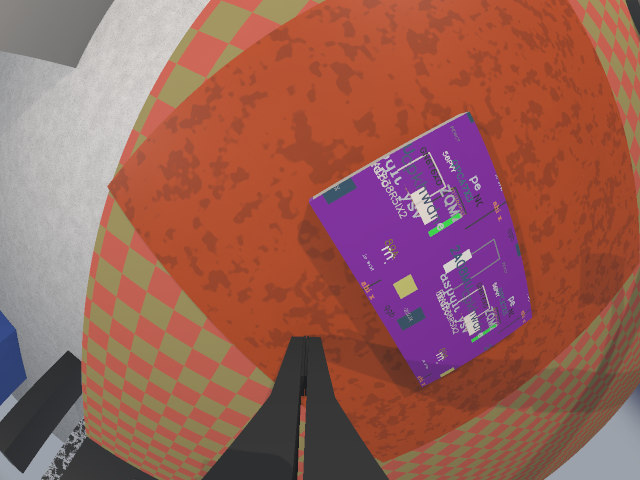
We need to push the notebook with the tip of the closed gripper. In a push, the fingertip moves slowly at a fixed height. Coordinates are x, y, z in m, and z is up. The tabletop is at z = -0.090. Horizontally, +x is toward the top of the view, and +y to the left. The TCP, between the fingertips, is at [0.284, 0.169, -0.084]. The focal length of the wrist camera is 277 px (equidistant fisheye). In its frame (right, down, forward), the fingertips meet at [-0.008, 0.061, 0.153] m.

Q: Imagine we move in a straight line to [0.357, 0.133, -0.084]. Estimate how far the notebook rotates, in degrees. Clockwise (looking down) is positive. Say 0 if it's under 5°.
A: 22

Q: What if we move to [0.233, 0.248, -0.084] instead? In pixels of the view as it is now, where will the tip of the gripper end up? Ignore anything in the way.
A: [199, 392]
